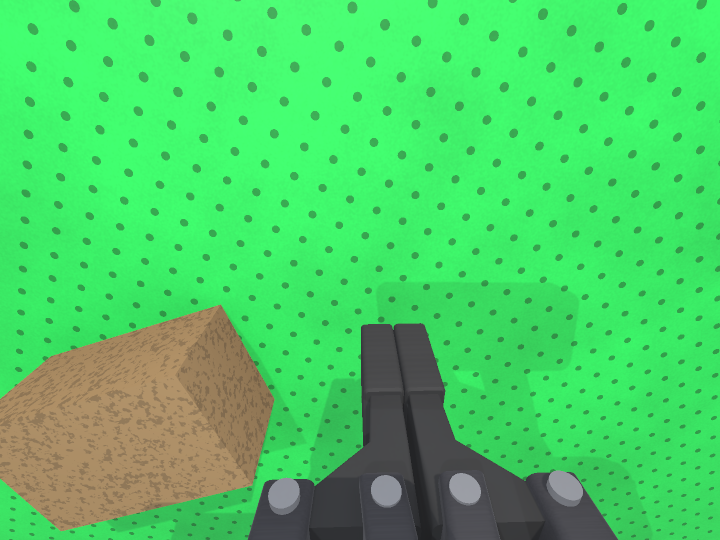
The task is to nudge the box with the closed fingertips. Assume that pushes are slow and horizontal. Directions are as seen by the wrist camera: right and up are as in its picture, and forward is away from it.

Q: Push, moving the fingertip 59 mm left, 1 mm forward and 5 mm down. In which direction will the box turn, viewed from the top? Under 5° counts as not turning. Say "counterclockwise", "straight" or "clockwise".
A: counterclockwise

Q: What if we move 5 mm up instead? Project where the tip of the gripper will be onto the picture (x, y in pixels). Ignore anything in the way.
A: [391, 342]

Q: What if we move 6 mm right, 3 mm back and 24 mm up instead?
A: [415, 273]

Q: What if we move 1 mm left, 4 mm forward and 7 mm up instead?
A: [386, 329]
